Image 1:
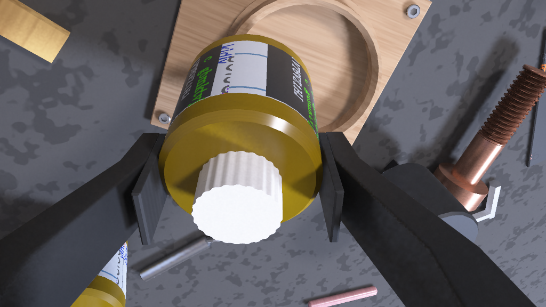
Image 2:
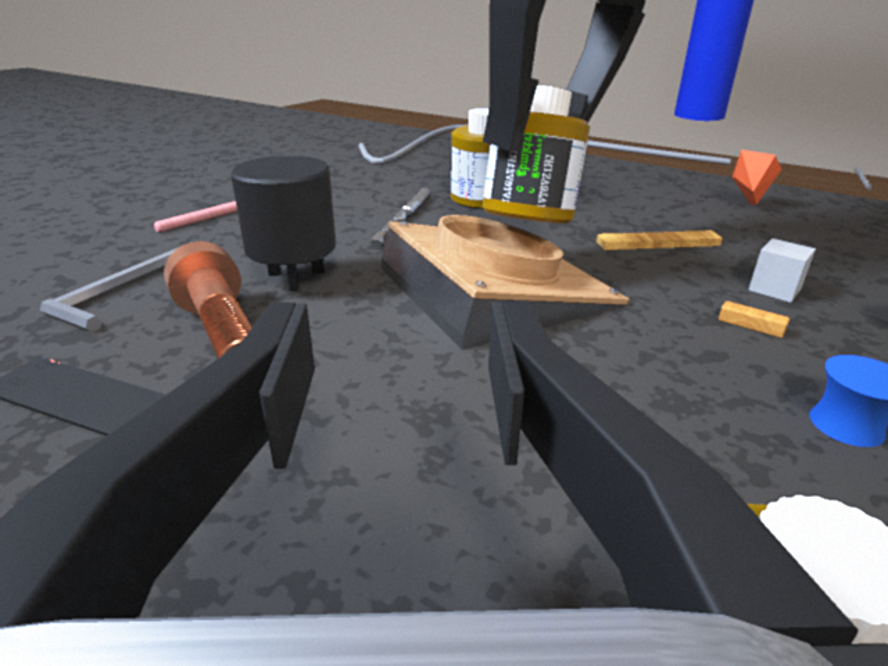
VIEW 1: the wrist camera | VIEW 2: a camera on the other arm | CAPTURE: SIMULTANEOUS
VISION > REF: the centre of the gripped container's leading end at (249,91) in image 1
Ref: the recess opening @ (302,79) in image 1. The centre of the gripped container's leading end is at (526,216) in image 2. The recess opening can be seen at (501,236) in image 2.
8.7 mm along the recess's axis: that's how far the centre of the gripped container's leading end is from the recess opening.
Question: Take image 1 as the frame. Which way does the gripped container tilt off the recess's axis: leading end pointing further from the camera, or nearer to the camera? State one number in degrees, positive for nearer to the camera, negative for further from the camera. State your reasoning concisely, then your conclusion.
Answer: Leading end at (249,91)
50 mm back along its center line: (239,191)
If it were straight, that would be at (243,164)
The difference has a component of 28.1 px further from the camera
At about 3.24 px/mm, that's 28.1 / 3.24 = 8.7 mm
Its tail end leans asin(8.7 / 50) = 10° that way, so its leading end points nearer to the camera
Answer: 10
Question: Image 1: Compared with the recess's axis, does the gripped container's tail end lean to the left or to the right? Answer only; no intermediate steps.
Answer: left
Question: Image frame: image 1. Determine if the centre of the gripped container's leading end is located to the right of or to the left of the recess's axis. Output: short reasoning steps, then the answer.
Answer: Leading end at (249,91), recess at (302,79)
Gap along the axis ≈ 8.7 mm
Pushed straight in, it lands at (250,82)
Its miss has a component of 52.6 px to the left
Scale that way ≈ 2.63 px/mm
Offset = 52.6 / 2.63 = 20.0 mm
Answer: left
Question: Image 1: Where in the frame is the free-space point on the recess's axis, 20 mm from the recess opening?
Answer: (307,99)
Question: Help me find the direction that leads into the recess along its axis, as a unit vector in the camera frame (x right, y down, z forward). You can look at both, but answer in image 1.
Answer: [-0.02, -0.51, 0.86]
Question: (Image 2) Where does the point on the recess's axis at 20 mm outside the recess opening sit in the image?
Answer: (513,194)
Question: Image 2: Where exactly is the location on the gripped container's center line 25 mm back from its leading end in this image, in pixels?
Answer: (535,164)
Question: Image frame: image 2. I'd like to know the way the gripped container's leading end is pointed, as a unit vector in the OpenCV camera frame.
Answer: [-0.12, 0.95, 0.27]
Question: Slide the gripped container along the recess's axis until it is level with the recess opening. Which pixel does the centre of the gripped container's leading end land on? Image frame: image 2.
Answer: (521,233)
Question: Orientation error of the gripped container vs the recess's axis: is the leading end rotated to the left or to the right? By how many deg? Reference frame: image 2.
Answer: 8° right
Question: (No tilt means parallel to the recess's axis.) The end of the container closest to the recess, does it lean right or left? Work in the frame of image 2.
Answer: It leans right.
